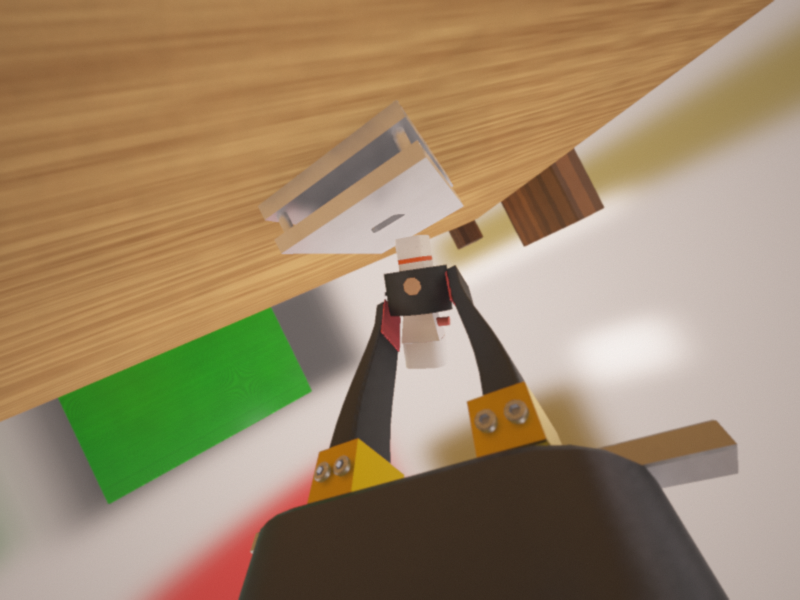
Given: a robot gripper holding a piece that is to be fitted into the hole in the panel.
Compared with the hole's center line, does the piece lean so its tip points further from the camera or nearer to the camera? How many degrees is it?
4° nearer
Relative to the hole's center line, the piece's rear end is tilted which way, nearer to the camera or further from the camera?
Further
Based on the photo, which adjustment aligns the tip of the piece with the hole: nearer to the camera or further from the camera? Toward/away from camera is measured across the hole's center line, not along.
Further
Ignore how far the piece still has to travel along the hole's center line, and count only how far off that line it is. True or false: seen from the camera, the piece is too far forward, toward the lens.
True
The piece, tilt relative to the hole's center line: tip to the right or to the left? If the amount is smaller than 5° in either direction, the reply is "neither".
Right
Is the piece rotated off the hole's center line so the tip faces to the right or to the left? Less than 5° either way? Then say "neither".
Right
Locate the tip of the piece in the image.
(409, 237)
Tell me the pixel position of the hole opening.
(386, 223)
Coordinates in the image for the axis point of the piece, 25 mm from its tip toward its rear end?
(416, 285)
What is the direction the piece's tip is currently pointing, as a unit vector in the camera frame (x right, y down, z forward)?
[-0.15, -0.99, -0.08]
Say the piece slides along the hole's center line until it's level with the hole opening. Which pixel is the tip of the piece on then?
(397, 213)
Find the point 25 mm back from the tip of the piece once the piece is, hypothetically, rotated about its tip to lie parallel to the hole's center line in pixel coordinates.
(431, 280)
